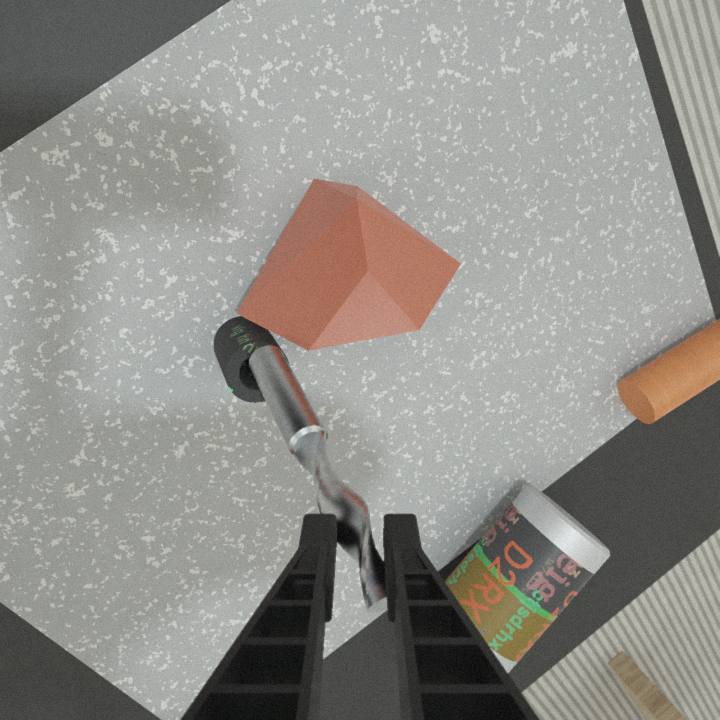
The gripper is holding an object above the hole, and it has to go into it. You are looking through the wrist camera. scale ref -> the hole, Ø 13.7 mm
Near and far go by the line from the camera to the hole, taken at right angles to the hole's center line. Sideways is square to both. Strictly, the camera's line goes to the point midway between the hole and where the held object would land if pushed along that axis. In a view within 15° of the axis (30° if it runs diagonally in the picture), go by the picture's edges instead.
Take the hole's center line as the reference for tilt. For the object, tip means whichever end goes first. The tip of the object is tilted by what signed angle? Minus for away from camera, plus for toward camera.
+16°
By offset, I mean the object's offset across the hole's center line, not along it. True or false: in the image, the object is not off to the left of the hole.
True
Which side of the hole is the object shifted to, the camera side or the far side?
The camera side, 6.8 mm.
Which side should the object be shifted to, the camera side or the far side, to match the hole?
The far side, 6.8 mm.
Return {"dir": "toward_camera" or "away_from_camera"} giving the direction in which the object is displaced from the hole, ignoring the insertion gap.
{"dir": "toward_camera"}
